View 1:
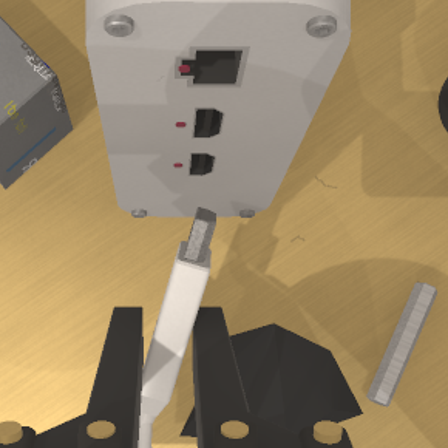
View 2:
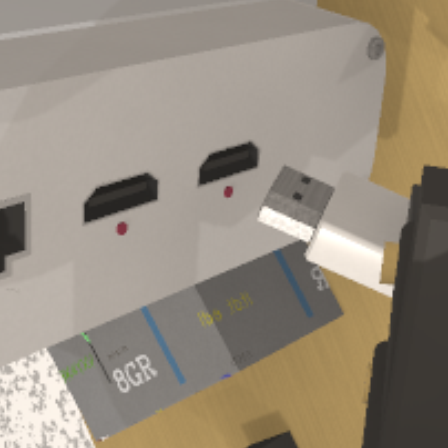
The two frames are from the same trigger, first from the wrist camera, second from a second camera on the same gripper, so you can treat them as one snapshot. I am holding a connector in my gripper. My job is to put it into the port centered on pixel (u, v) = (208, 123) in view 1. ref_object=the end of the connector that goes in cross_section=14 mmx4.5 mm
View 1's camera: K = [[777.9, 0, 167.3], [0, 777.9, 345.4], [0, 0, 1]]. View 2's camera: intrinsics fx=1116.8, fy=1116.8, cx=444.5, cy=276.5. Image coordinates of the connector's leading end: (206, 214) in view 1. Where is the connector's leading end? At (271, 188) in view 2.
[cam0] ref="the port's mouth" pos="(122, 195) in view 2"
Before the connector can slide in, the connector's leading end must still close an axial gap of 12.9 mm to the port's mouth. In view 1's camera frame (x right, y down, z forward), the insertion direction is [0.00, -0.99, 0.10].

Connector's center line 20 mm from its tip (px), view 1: (181, 299)
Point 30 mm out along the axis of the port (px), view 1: (209, 275)
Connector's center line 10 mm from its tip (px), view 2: (330, 214)
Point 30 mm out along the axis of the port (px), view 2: (278, 264)
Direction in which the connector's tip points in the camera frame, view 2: [-0.91, -0.41, -0.11]
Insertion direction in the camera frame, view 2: [-0.84, -0.35, 0.42]
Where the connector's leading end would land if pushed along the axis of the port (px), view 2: (210, 163)
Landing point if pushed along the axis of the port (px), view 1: (206, 157)
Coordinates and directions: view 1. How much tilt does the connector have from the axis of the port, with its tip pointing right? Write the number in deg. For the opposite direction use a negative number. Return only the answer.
17
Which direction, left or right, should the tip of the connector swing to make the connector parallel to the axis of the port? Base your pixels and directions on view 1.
Left
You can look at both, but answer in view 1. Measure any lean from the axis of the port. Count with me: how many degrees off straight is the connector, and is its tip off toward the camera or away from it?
26 degrees, toward the camera.
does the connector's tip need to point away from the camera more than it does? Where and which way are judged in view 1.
yes
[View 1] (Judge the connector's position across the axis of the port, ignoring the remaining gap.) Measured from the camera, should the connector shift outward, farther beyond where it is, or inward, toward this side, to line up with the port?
Inward
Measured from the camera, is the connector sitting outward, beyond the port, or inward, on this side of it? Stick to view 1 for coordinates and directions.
Outward
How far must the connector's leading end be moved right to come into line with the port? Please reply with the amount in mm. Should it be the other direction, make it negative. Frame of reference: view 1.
0.4
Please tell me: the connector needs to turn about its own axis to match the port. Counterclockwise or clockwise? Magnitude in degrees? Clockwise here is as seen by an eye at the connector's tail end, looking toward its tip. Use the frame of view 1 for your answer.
0°
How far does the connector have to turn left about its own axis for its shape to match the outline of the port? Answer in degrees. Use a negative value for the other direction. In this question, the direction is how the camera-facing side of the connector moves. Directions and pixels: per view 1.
0
